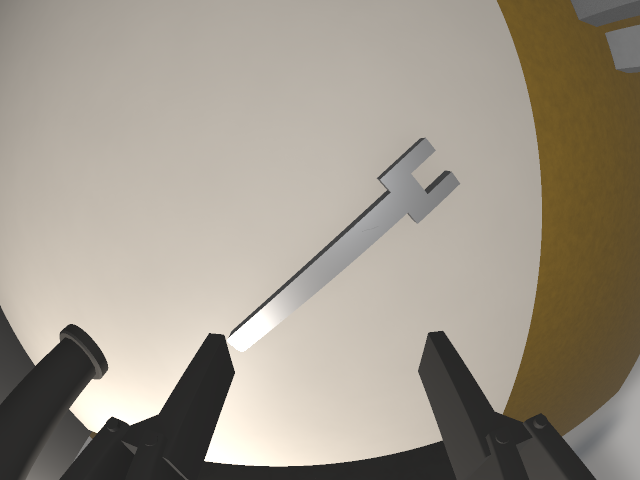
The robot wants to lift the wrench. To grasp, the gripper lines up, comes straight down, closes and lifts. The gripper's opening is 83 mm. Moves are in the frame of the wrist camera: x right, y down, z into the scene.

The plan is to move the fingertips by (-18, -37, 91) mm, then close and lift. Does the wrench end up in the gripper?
No

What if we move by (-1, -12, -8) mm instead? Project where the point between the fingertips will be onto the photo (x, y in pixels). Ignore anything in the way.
(323, 340)

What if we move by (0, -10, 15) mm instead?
(325, 325)

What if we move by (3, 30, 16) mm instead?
(331, 397)

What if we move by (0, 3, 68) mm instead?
(323, 318)
